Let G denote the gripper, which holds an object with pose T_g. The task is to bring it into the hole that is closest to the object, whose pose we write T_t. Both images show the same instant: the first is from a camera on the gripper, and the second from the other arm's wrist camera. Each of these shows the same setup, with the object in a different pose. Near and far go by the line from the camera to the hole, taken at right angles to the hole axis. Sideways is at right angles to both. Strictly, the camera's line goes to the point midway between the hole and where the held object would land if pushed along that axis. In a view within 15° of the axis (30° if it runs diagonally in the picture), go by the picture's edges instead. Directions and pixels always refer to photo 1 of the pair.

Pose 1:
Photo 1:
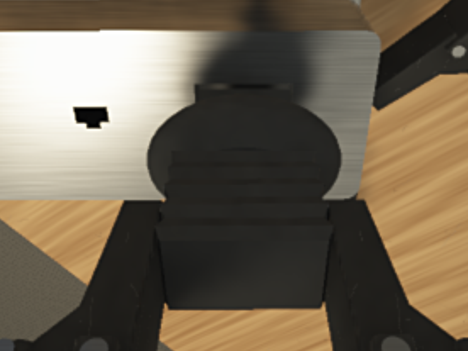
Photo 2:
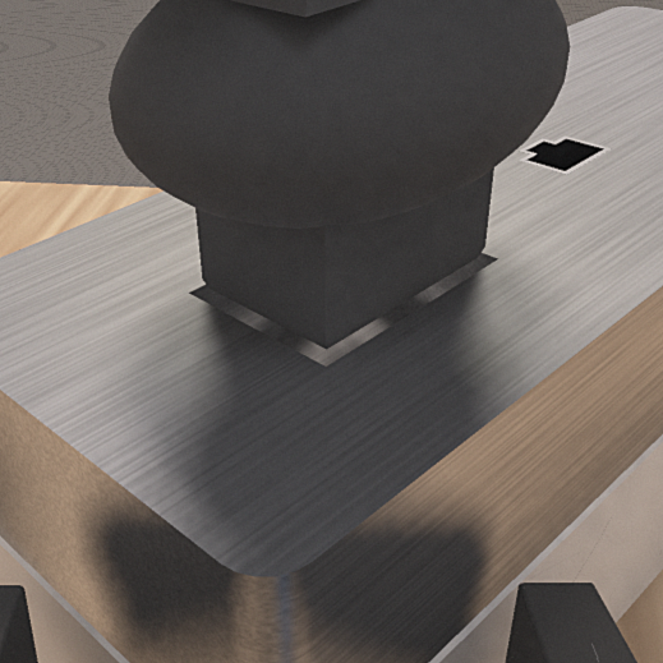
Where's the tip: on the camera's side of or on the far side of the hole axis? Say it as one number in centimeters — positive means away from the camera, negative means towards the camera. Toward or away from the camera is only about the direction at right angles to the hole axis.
0.0

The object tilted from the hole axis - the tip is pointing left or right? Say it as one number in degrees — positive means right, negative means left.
0

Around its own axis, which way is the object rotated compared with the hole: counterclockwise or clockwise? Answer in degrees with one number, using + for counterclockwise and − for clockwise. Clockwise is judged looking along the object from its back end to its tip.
0

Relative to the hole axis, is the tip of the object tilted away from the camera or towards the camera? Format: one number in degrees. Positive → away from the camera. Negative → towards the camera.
0

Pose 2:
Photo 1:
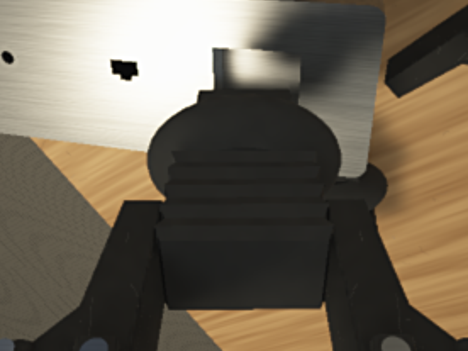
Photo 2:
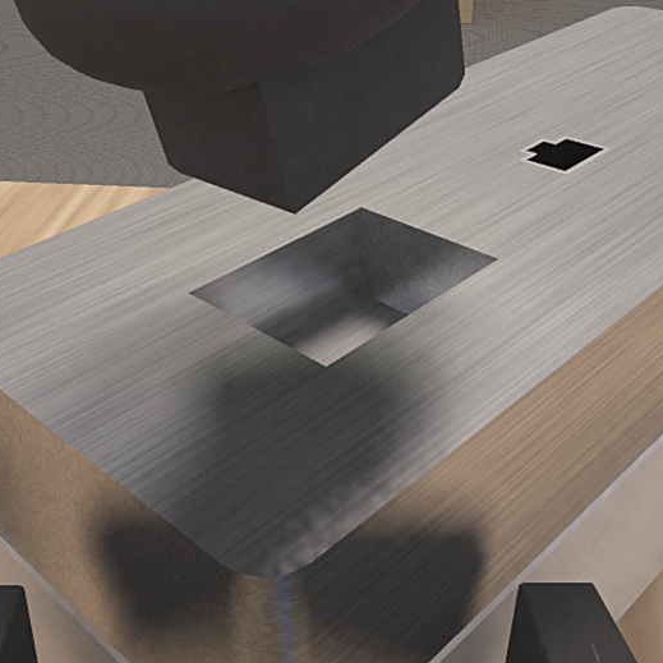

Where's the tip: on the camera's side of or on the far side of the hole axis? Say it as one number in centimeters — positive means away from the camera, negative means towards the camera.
0.5

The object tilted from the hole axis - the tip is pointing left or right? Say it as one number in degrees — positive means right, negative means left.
-13

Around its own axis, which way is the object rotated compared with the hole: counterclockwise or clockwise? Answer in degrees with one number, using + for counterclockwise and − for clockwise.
0

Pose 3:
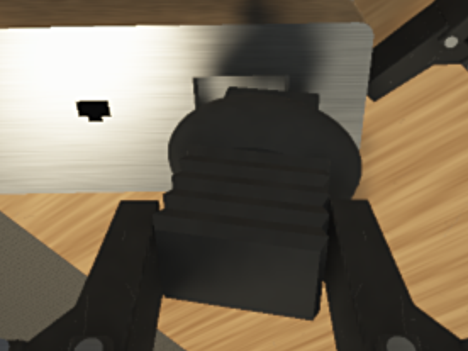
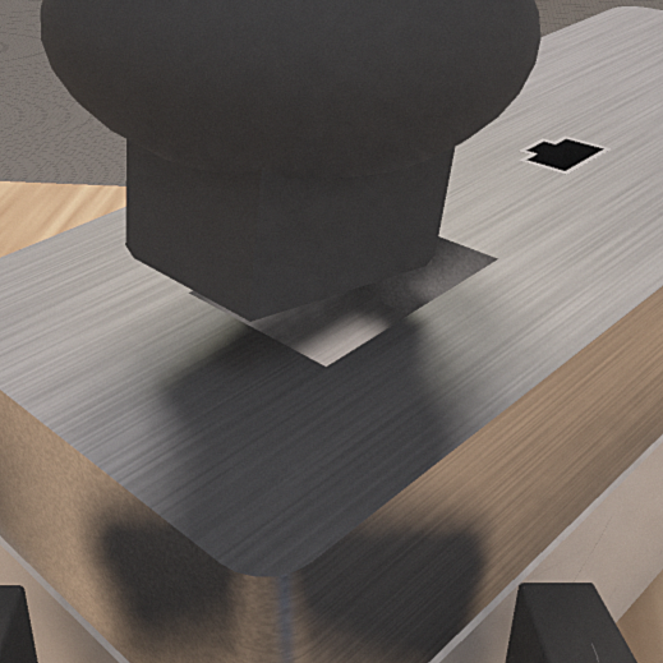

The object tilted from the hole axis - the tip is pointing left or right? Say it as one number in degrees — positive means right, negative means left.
10

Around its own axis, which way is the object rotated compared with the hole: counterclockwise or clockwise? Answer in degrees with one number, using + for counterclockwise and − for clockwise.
-1

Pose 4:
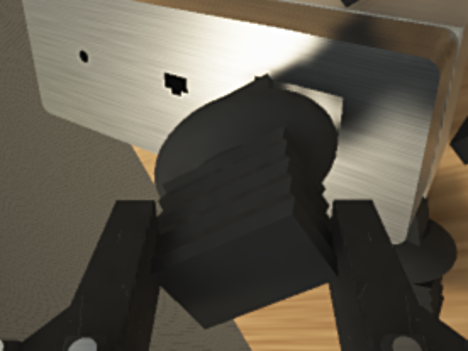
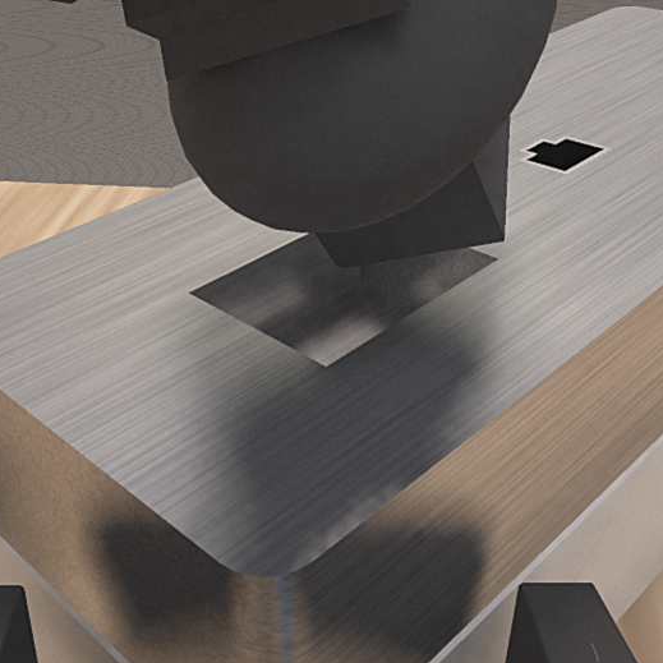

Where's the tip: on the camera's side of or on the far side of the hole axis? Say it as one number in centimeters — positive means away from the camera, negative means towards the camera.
0.8

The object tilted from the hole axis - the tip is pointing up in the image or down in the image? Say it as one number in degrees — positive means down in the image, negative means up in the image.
-26

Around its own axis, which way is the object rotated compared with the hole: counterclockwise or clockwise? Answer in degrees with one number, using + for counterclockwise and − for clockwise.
30

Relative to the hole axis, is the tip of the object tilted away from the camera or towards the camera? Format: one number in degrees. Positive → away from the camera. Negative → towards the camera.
18

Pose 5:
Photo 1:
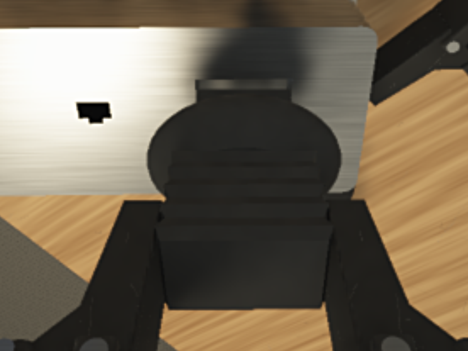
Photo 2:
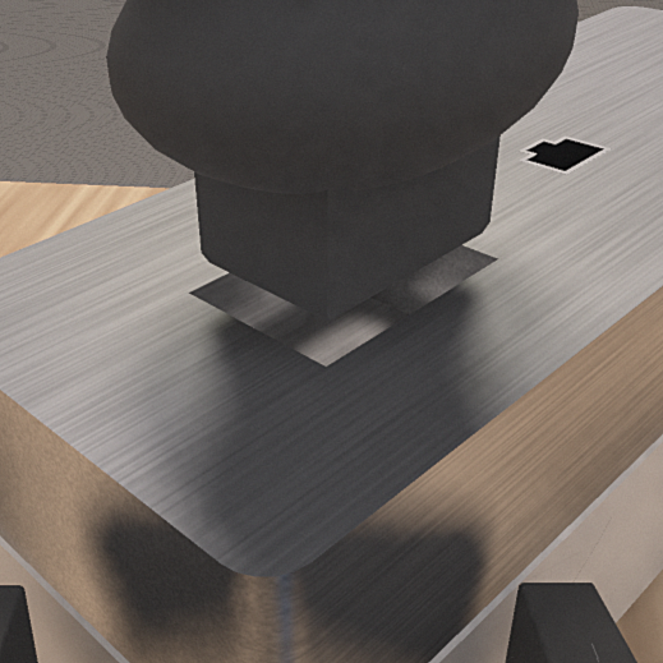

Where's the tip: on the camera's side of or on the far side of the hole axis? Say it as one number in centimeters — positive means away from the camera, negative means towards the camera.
0.0

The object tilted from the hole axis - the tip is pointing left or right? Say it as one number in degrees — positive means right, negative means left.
1

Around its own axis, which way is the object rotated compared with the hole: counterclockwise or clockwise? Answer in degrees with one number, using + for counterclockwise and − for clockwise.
0

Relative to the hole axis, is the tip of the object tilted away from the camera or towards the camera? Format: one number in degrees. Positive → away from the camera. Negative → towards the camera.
0
